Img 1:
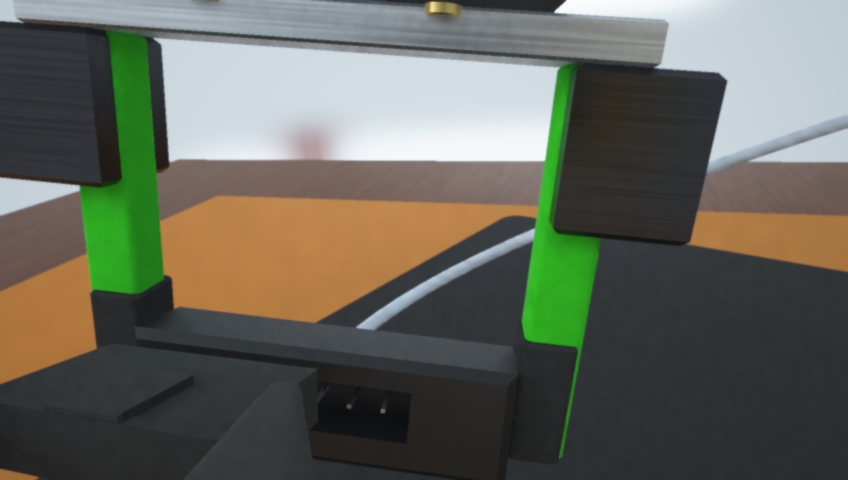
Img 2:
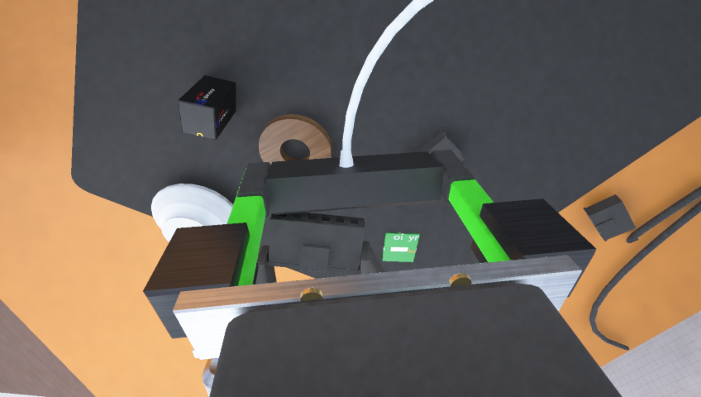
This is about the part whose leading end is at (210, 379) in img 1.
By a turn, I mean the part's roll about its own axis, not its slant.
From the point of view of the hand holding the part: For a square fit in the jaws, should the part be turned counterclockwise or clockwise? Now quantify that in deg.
0.0°
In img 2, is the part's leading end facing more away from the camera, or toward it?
Toward
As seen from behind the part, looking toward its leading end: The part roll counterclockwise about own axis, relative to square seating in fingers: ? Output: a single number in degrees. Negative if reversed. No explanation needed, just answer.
0.0
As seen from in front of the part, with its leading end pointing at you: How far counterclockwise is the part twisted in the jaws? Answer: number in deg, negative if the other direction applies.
0.0
